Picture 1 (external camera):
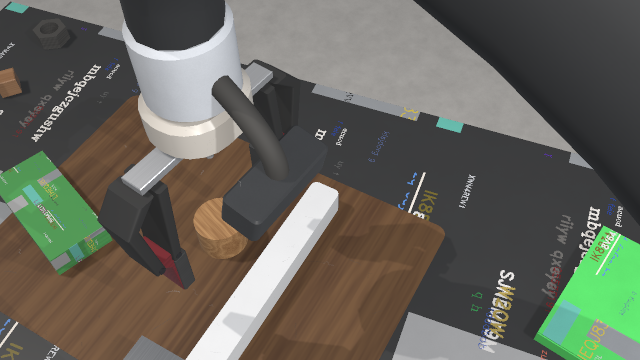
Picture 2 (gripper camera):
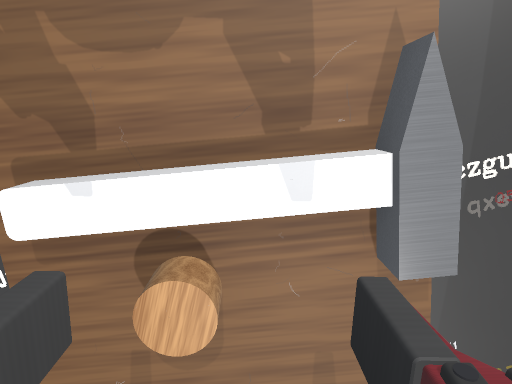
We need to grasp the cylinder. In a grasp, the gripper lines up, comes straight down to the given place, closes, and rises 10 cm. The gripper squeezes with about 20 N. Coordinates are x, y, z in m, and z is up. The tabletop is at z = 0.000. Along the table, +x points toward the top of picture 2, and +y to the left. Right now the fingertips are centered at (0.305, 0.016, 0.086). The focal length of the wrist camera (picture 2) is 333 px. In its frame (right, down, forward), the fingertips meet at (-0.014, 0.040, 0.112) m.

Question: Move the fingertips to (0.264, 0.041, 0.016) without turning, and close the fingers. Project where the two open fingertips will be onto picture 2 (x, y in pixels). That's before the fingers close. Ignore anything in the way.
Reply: (98, 304) and (267, 307)

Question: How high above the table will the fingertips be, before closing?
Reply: 0.016 m

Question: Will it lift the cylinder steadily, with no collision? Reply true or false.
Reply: true

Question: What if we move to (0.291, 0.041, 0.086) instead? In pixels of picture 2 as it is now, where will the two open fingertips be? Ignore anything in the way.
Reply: (1, 346) and (280, 349)

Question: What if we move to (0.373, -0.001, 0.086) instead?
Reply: (101, 95) and (424, 106)
